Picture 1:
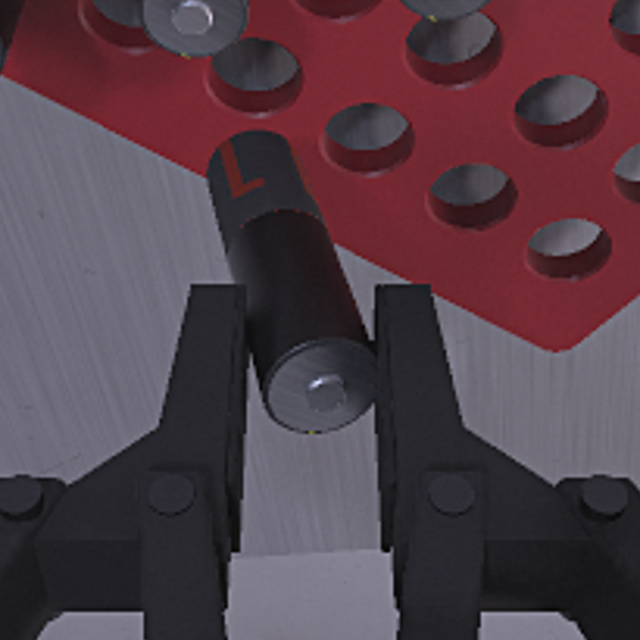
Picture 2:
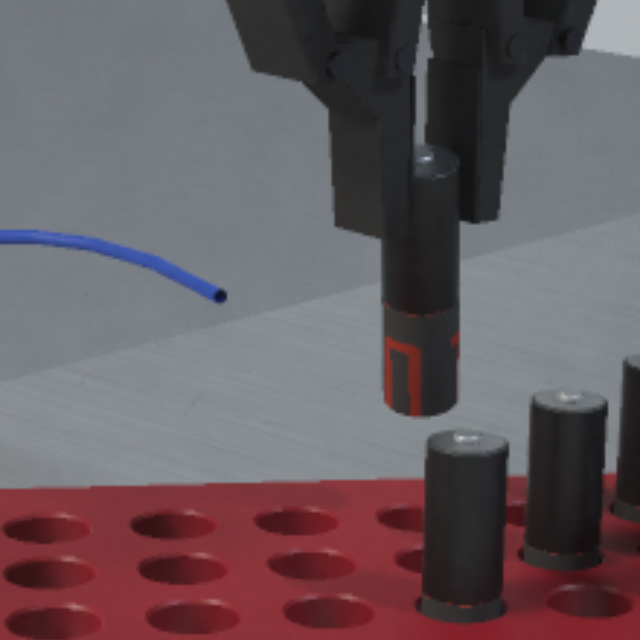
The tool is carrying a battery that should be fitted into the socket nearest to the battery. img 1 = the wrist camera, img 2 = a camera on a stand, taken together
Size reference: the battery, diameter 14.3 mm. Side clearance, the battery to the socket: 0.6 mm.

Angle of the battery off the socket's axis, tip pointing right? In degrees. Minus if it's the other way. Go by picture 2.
2
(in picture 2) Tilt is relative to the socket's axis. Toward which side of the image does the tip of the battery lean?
Right
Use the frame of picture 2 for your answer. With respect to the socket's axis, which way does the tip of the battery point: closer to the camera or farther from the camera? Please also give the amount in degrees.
15 degrees farther
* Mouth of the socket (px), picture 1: [253, 78]
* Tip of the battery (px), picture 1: [253, 169]
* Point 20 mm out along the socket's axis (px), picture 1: [249, 155]
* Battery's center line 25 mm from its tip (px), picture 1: [283, 265]
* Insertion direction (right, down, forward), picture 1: [0.00, -0.65, 0.76]
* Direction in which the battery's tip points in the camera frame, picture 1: [-0.20, -0.50, 0.84]
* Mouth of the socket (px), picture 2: [417, 517]
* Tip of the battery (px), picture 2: [421, 399]
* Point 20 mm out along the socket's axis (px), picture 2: [420, 418]
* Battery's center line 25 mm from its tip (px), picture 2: [420, 283]
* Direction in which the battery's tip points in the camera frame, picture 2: [-0.04, 0.82, 0.57]
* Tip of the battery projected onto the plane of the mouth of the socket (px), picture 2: [417, 518]
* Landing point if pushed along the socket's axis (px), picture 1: [258, 75]
